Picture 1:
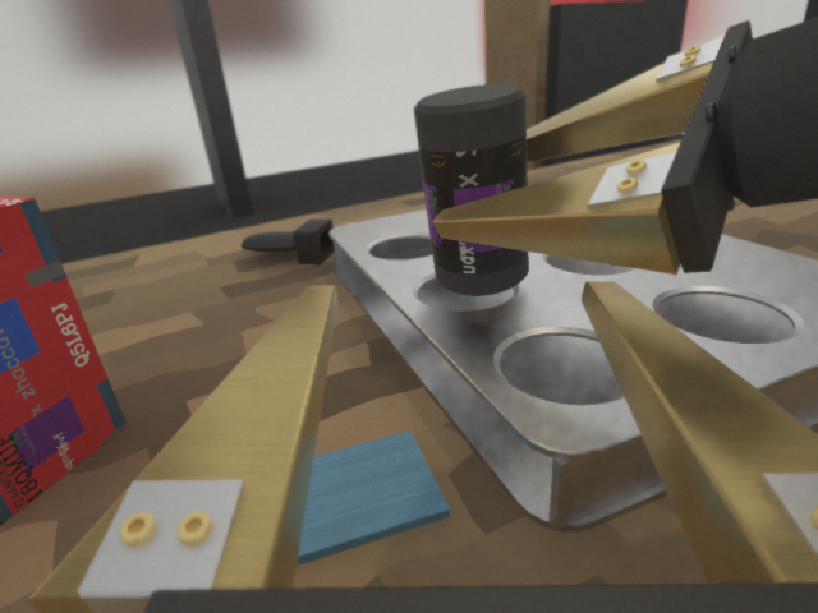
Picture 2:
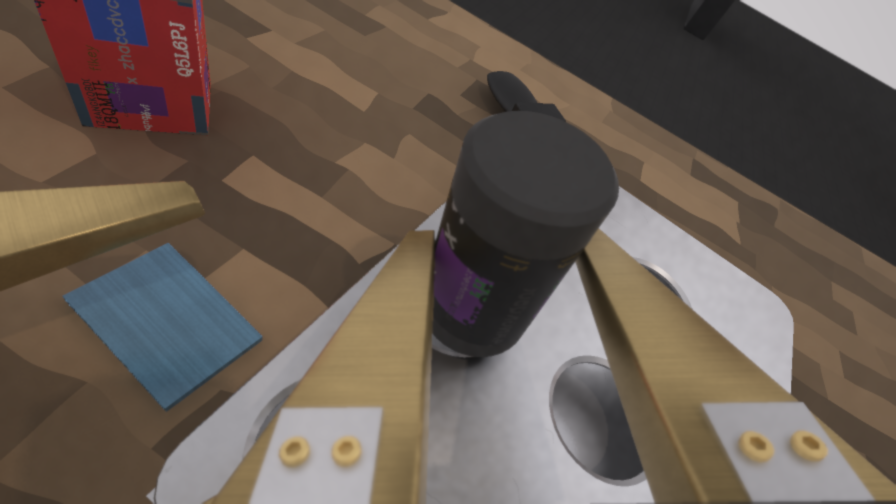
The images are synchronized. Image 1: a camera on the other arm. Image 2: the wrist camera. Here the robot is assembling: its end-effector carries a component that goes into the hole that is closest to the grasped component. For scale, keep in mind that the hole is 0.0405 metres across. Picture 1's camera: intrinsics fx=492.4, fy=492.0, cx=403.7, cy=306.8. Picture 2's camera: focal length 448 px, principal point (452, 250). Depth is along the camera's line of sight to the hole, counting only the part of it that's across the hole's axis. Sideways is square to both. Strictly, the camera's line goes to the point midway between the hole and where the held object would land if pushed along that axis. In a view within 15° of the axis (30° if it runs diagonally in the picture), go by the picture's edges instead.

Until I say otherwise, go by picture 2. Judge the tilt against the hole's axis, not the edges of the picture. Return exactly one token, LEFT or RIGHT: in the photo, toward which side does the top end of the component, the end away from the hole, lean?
LEFT
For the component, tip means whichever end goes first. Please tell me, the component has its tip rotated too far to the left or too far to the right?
Too far to the right.
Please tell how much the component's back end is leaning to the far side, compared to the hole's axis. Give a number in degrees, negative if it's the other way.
-4
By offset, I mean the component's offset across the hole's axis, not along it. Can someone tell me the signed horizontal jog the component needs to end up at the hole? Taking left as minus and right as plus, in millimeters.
-6.6 mm
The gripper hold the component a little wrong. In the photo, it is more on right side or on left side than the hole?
Right side
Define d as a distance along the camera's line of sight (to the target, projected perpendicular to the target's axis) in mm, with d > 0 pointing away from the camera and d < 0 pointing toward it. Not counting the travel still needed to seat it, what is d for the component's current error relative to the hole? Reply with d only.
-2.6
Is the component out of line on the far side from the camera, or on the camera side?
On the camera side, 2.6 mm.
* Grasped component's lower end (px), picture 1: (481, 274)
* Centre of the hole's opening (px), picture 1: (465, 287)
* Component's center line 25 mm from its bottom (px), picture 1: (477, 218)
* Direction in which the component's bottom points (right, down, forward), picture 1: [0.15, 0.84, 0.52]
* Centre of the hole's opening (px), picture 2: (456, 300)
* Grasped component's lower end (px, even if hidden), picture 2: (473, 308)
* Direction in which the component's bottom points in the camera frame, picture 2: [-0.20, 0.60, 0.78]
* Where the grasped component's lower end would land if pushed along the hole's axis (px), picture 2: (468, 315)
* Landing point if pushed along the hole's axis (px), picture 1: (481, 285)
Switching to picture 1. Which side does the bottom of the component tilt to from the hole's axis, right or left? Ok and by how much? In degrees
Right, 3°
